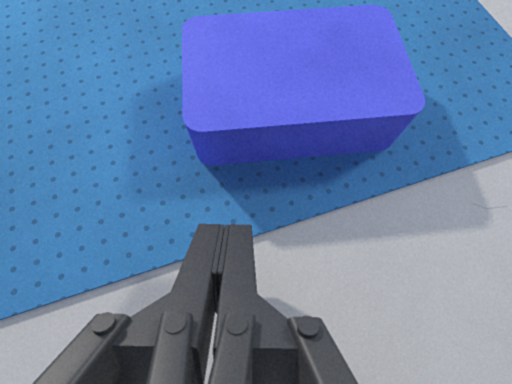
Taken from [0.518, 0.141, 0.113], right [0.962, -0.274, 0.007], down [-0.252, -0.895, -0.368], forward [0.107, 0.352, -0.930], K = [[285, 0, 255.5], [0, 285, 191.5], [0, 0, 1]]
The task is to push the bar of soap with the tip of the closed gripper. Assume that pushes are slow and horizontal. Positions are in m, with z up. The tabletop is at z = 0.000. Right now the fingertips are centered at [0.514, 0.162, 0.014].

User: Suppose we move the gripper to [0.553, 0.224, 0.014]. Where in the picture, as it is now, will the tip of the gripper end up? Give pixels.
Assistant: [277, 84]

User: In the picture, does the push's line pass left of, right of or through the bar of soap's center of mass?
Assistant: Left of it

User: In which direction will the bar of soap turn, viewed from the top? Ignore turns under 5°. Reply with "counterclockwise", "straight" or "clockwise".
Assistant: clockwise

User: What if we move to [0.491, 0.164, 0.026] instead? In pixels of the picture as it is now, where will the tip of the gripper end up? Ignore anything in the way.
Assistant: [147, 251]
